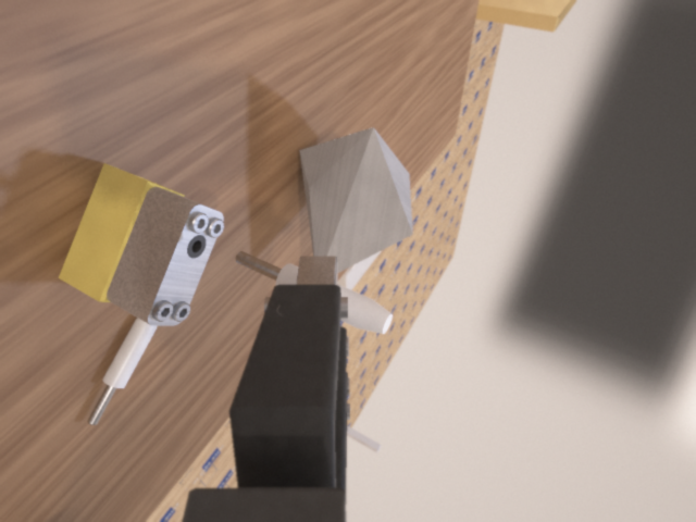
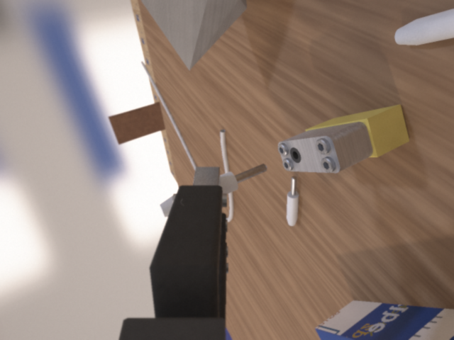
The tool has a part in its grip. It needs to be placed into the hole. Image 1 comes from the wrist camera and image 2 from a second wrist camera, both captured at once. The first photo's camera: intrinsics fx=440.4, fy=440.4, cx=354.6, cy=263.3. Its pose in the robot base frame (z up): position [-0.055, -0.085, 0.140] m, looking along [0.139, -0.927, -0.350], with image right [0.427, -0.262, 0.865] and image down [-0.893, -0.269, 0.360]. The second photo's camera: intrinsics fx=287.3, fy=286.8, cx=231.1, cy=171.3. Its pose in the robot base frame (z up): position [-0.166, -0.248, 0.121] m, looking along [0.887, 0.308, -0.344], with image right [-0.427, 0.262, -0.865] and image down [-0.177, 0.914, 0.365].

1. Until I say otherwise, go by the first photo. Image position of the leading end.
(238, 256)

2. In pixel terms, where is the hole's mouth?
(196, 246)

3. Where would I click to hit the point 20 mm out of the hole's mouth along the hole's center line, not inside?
(244, 268)

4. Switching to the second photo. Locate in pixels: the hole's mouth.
(295, 155)

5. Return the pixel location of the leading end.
(265, 167)

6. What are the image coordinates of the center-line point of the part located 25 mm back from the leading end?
(219, 186)

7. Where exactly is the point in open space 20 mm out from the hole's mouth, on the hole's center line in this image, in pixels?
(261, 169)

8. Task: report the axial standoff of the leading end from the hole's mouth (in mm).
16

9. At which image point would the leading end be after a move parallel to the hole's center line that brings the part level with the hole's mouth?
(292, 155)

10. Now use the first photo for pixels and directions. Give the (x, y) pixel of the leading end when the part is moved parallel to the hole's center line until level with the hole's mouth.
(200, 238)

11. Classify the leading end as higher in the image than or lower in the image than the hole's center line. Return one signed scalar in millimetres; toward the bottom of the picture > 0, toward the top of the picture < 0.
-3

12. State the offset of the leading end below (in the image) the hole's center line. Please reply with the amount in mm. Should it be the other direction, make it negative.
-3
